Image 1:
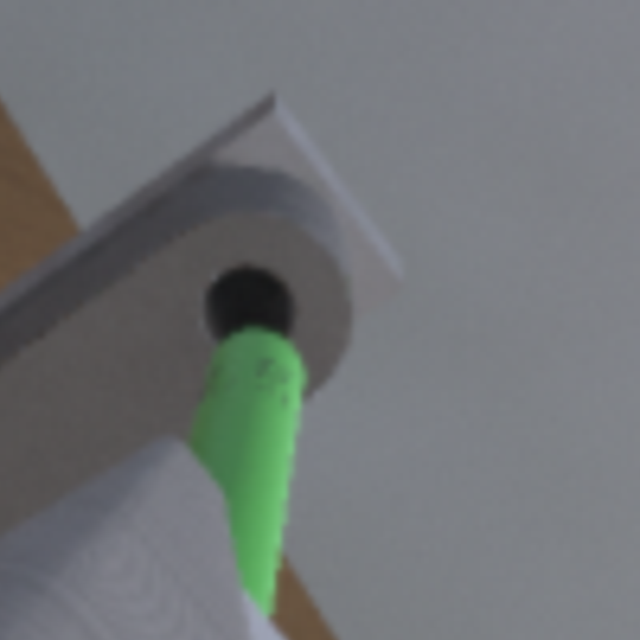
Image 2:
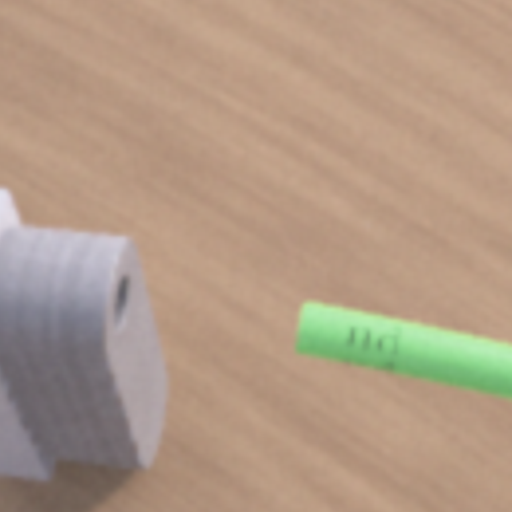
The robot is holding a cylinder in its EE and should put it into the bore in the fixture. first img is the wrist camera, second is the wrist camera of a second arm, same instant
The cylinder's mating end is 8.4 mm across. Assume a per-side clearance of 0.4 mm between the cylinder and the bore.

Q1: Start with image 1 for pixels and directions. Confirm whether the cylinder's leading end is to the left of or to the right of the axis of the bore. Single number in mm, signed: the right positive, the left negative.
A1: 1.2
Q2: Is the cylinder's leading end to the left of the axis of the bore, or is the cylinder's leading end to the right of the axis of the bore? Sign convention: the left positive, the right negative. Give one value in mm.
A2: -1.2
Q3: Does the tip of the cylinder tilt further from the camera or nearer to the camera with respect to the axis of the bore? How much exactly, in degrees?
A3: further, 0.1°
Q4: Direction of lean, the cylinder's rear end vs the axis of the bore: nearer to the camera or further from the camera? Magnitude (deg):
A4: nearer, 0.1°
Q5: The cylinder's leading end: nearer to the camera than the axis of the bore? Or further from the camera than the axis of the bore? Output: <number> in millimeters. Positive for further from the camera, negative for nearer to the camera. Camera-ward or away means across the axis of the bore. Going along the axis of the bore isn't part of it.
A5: -2.7
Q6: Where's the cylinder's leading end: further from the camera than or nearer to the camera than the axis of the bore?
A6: nearer
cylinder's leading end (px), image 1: (256, 375)
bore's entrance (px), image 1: (246, 311)
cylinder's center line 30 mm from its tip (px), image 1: (231, 493)
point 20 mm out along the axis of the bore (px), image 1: (242, 370)
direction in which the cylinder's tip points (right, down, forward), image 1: [0.05, -0.20, 0.98]
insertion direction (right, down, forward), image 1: [0.00, -0.20, 0.98]
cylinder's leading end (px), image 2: (301, 328)
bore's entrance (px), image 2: (122, 304)
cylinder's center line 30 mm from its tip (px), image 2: (485, 367)
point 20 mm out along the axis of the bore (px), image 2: (241, 319)
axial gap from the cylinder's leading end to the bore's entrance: 30.1 mm
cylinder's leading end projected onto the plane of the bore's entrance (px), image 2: (118, 303)
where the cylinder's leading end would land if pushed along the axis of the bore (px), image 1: (260, 286)
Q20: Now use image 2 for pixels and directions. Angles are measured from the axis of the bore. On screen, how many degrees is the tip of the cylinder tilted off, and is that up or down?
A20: 2.6°, up
